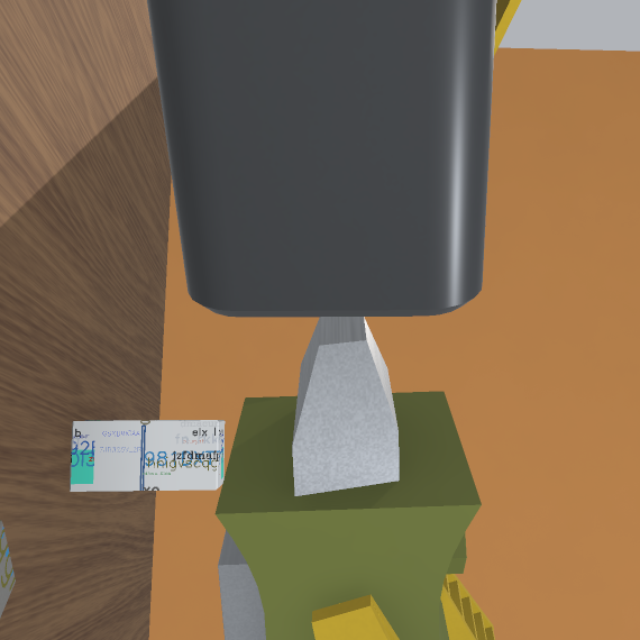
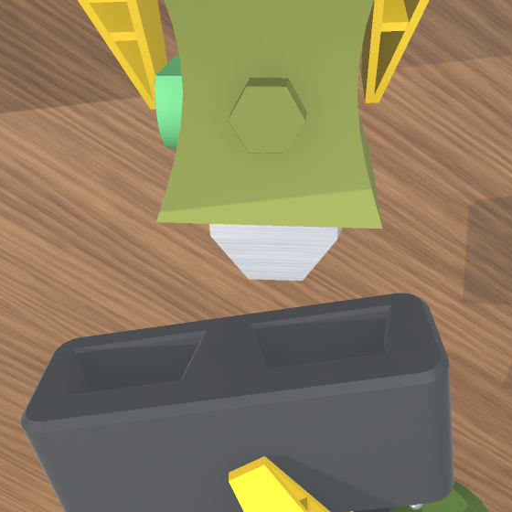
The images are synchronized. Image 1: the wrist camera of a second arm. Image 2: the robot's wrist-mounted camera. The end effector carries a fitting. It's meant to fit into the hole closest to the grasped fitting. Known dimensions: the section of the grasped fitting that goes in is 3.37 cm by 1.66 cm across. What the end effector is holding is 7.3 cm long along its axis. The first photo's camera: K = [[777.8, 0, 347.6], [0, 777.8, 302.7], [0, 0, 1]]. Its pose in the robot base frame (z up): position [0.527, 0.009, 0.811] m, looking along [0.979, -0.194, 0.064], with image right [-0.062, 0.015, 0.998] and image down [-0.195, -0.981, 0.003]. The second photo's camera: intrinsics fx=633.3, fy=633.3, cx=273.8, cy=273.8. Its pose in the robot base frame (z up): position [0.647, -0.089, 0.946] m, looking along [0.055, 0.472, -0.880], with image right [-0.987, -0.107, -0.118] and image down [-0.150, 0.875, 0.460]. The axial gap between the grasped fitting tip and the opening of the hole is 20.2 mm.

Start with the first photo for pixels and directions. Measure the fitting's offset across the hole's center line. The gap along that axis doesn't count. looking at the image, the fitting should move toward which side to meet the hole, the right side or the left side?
the left side
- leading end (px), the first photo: [342, 328]
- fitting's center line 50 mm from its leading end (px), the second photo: [275, 43]
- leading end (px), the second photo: [276, 271]

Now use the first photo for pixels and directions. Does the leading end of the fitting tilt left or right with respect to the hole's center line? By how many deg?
right, 1°
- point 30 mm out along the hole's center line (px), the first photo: [339, 403]
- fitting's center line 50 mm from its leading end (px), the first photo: [350, 579]

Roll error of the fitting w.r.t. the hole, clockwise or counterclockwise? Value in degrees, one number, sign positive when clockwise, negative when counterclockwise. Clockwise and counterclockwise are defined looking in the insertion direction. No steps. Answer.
4
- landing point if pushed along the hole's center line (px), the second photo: [290, 341]
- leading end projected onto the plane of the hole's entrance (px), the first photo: [337, 215]

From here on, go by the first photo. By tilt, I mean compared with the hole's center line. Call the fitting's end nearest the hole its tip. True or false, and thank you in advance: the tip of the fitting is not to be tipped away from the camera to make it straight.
True

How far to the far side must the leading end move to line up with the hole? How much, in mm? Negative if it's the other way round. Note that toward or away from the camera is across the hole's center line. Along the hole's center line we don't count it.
-7.7

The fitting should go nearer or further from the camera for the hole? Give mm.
Nearer, 7.7 mm.
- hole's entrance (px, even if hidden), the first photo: [332, 234]
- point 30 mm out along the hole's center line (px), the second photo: [303, 227]
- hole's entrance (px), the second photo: [321, 336]

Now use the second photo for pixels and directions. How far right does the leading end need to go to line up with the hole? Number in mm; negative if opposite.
7.8

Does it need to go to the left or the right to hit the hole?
right
